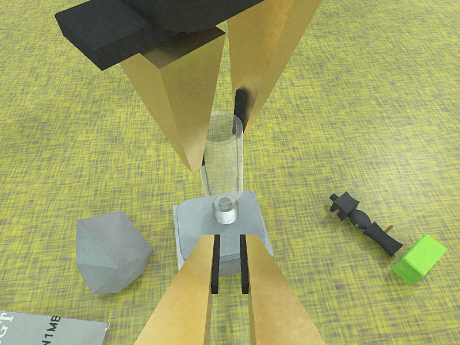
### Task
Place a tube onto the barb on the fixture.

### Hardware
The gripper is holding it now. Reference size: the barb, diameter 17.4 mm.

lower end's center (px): [223, 188]
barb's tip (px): [224, 203]
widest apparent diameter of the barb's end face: 21 px
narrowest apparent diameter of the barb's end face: 18 px
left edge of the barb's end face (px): [214, 204]
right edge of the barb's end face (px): [235, 201]
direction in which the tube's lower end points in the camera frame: [0.04, 0.61, 0.79]
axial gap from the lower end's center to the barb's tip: 20.1 mm
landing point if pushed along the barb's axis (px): [225, 206]
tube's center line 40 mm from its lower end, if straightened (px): [218, 141]
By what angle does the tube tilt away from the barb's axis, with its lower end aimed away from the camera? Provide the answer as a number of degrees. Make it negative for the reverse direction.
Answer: 0
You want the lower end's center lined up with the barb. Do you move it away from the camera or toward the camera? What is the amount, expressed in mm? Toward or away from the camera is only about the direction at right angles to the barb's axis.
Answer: away, 2.4 mm
